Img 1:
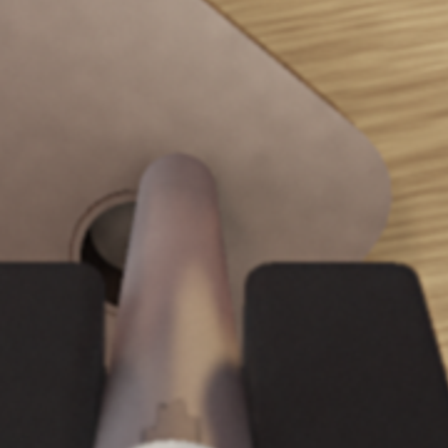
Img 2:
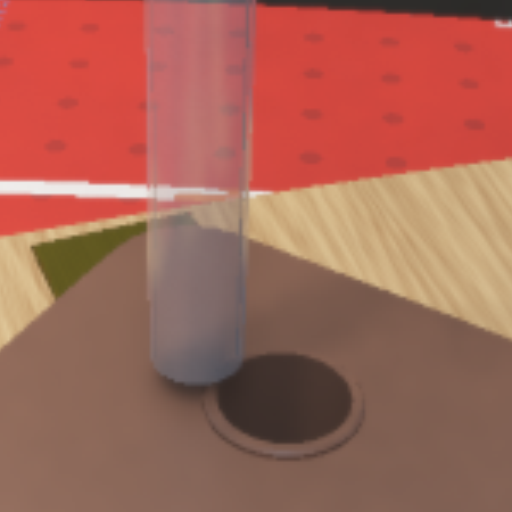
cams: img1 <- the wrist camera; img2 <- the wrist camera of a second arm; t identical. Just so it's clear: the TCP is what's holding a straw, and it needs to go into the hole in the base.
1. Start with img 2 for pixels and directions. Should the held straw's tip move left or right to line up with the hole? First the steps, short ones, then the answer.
Leading end at (196, 353), hole at (284, 397)
Gap along the axis ≈ 2.2 mm
Pushed straight in, it lands at (196, 367)
Its miss has a component of 88.7 px left
Scale that way ≈ 8.6 px/mm
Offset = 88.7 / 8.6 = 10.3 mm
Answer: Right
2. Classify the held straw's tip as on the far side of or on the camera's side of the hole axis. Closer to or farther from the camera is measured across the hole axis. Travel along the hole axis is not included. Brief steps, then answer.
Leading end at (196, 353), hole at (284, 397)
Gap along the axis ≈ 2.2 mm
Pushed straight in, it lands at (196, 367)
Its miss has a component of 26.5 px away from the camera
Scale that way ≈ 5.67 px/mm
Offset = 26.5 / 5.67 = 4.7 mm
Answer: Far side
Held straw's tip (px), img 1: (178, 192)
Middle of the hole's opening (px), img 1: (134, 256)
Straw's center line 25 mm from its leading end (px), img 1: (177, 219)
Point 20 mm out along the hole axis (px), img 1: (131, 282)
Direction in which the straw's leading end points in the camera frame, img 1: [0.00, -0.25, 0.97]
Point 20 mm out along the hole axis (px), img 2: (292, 257)
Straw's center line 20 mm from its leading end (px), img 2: (198, 212)
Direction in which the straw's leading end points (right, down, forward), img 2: [-0.03, 0.72, 0.69]
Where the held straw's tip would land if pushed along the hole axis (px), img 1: (178, 190)
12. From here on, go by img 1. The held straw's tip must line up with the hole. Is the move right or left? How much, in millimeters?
6.2 mm left
